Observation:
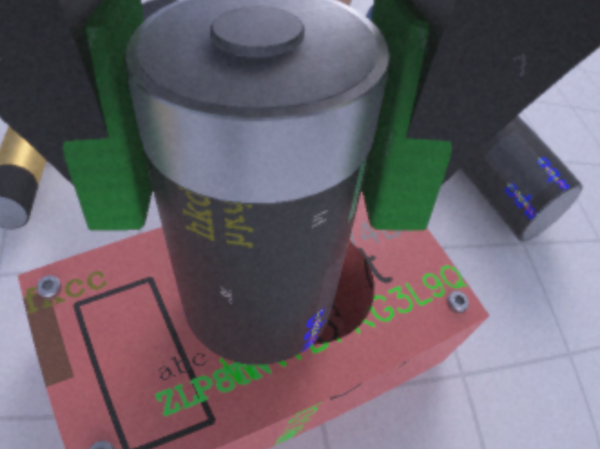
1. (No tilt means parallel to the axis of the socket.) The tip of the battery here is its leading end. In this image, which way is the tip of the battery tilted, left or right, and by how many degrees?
Right, 6 degrees
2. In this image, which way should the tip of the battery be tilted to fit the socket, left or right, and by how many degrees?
Left, 6 degrees
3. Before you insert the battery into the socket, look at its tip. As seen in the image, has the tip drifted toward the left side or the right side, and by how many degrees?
The right side, 6 degrees
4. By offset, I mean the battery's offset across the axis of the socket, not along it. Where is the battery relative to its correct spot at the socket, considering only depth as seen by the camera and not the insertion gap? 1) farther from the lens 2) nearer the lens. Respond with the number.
2
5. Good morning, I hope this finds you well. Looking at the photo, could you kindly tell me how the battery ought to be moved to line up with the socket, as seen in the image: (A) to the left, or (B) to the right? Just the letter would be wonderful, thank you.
B
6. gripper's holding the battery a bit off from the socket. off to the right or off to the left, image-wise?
to the left
